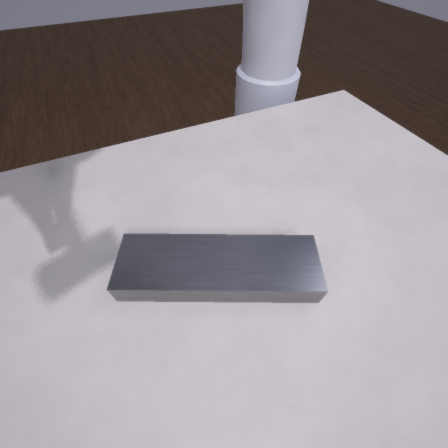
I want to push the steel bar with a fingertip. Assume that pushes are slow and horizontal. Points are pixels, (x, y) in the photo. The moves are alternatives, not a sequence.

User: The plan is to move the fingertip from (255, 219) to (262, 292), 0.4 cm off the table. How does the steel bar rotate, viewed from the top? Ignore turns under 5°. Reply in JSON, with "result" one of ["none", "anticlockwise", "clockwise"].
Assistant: {"result": "clockwise"}

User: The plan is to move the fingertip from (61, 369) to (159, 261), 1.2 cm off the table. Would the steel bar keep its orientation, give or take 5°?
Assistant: No

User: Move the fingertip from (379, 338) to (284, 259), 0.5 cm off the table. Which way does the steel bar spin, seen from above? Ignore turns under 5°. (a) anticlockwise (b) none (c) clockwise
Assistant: a
